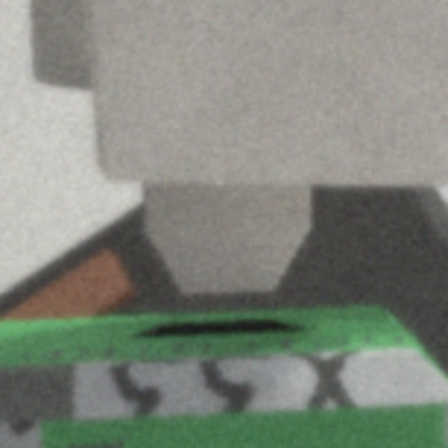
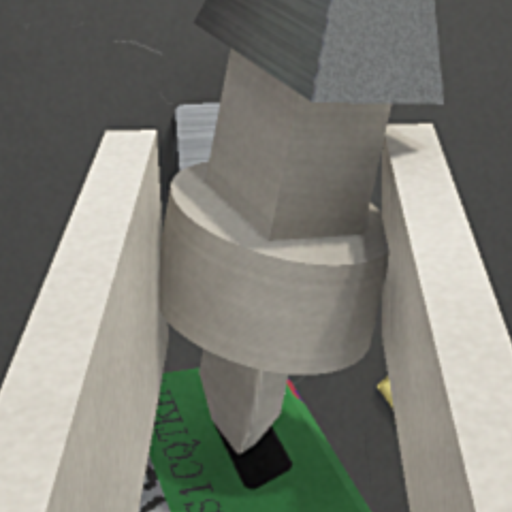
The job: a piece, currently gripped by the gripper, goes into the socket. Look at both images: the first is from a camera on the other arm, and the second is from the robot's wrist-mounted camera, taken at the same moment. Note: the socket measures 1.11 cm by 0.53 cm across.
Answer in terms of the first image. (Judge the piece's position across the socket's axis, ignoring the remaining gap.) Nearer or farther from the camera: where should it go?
farther
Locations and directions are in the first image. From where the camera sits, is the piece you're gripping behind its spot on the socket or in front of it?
In front
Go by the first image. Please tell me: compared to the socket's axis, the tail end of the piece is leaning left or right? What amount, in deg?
right, 1°
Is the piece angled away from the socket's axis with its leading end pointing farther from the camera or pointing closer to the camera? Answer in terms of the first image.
closer
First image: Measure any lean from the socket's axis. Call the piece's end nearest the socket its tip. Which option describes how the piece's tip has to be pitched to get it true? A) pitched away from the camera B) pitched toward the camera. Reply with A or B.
A
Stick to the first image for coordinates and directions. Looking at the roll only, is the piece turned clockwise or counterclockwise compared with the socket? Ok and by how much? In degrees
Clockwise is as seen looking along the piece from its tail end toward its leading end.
counterclockwise, 10°
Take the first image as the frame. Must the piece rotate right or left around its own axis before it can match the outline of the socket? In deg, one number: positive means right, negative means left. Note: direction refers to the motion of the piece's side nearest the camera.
-10
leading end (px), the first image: (225, 292)
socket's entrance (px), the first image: (217, 327)
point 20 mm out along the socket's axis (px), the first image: (203, 16)
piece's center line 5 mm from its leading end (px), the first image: (222, 214)
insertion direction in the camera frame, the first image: [0.03, 0.97, 0.24]
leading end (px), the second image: (236, 433)
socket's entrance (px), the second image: (255, 449)
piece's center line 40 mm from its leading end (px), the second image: (315, 44)
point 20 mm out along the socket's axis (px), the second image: (268, 268)
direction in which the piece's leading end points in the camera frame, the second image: [-0.19, 0.95, 0.23]
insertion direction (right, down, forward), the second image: [-0.07, 0.96, 0.27]
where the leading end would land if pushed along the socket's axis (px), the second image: (234, 456)
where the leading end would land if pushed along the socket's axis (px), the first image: (226, 333)
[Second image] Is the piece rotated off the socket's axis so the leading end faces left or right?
left
